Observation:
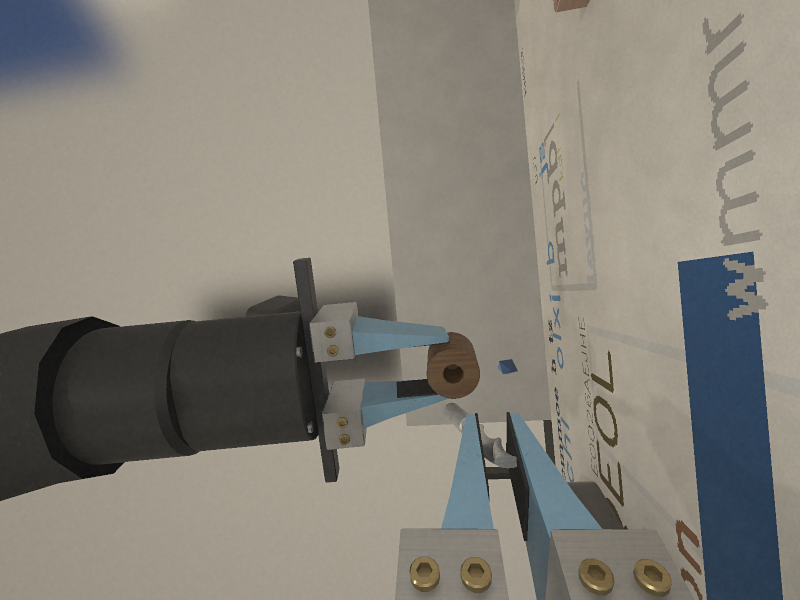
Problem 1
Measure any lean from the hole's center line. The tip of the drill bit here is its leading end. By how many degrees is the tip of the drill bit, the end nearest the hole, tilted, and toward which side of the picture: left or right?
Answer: 11.1° to the left
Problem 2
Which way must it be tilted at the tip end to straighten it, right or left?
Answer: right
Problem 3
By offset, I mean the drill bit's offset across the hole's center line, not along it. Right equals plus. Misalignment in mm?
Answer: -2.1 mm
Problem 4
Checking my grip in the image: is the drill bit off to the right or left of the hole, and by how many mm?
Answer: Left, 2.1 mm
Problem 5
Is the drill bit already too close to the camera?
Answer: No
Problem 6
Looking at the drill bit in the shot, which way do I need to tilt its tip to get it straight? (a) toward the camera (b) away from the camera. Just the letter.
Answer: a
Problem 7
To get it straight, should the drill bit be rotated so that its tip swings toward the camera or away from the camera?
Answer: Toward the camera
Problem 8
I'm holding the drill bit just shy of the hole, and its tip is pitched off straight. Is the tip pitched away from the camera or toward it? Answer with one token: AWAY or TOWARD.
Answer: AWAY
